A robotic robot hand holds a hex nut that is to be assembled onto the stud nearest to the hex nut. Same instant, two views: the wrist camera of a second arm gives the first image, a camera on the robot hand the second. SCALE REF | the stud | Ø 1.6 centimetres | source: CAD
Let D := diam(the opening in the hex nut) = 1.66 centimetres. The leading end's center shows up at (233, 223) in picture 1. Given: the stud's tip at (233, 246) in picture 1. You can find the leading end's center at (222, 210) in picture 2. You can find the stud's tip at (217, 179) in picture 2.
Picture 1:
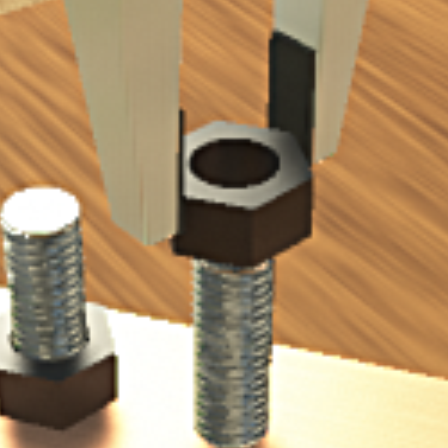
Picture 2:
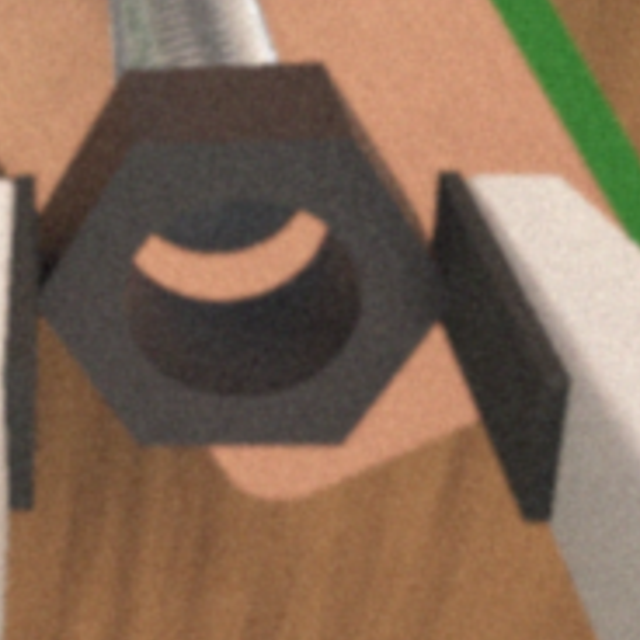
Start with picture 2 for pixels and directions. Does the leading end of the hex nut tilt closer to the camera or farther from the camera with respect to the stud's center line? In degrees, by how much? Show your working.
If it were straight, the hex nut would be seen about 29° from end-on
It's seen about 29° from end-on
Its back end leans 29 - 29 = 0°
=> 0°

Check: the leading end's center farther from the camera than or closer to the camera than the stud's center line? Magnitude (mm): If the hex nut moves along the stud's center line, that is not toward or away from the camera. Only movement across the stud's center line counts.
0.1 mm closer

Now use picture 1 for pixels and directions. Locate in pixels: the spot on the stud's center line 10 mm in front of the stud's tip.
(234, 202)

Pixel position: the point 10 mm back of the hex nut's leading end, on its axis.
(233, 179)

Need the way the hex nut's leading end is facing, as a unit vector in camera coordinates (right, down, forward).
[0.03, 0.81, 0.59]

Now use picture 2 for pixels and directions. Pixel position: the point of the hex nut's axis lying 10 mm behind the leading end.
(235, 275)

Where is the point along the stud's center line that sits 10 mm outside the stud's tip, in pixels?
(230, 239)

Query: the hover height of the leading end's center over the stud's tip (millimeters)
5.3

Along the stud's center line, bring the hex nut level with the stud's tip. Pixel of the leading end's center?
(215, 179)

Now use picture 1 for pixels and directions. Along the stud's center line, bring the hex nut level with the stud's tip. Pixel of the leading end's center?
(233, 246)
